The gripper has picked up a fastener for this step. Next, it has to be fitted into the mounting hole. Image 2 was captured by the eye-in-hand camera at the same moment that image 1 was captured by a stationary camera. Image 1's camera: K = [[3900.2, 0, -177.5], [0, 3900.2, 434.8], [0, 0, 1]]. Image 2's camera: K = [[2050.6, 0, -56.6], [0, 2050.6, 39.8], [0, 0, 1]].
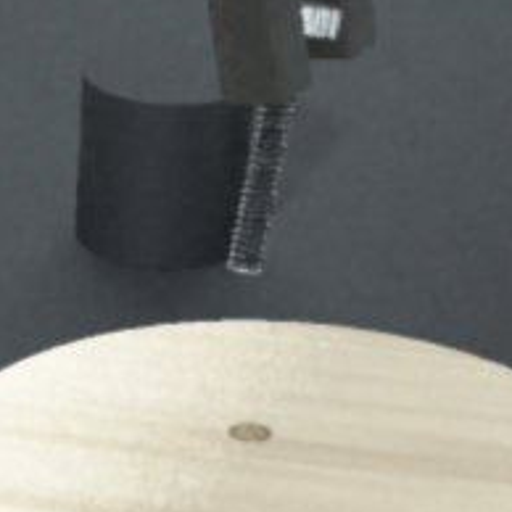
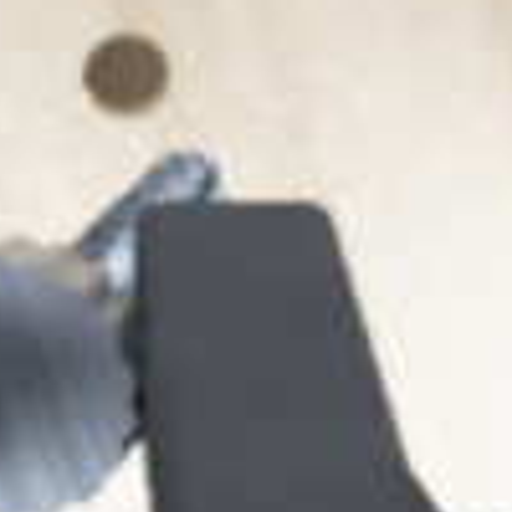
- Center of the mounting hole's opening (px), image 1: (250, 432)
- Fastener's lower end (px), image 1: (243, 270)
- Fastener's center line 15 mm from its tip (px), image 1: (265, 164)
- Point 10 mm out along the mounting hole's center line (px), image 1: (254, 368)
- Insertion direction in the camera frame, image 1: [-0.01, 0.89, 0.45]
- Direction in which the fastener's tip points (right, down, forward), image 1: [-0.18, 0.96, 0.21]
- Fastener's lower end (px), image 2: (188, 186)
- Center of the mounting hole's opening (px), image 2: (126, 76)
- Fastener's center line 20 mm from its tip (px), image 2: (104, 277)
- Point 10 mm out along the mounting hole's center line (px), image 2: (135, 105)
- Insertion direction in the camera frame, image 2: [0.03, -0.17, 0.98]
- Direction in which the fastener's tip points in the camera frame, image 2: [0.32, -0.16, 0.93]
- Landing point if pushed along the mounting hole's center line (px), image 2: (155, 99)
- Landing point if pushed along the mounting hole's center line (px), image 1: (232, 434)

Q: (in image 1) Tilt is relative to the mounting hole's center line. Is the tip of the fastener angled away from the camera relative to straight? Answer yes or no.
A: no

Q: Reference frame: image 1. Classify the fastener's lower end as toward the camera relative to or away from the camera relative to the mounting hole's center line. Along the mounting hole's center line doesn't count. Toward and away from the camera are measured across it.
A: Toward

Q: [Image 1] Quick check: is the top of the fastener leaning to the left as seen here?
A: No.

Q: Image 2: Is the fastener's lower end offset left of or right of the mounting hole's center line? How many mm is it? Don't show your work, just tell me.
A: 2.1 mm right

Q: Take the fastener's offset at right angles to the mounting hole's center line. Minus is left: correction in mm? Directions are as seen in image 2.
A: -2.1 mm
